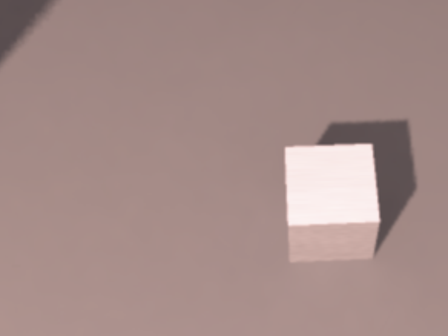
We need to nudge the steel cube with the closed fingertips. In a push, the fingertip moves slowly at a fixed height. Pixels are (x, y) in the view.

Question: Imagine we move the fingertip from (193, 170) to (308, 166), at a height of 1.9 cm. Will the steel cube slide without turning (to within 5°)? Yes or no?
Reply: No
